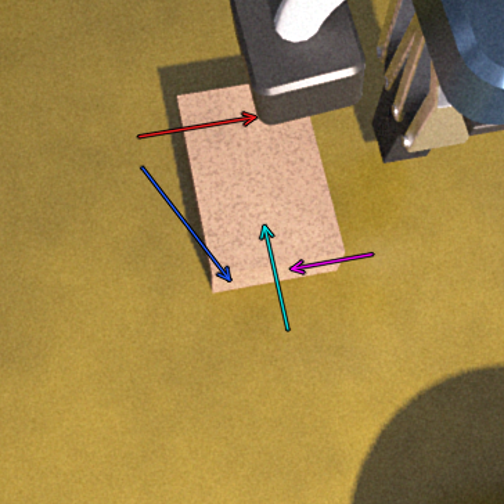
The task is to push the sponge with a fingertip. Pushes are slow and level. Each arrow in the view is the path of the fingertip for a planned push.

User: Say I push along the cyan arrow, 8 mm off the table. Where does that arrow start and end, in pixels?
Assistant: From [287, 329] to [264, 226]

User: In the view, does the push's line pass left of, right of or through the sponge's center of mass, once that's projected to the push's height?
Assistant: Through it

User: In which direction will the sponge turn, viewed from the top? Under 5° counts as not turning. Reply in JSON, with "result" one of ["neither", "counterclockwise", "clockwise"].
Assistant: {"result": "neither"}
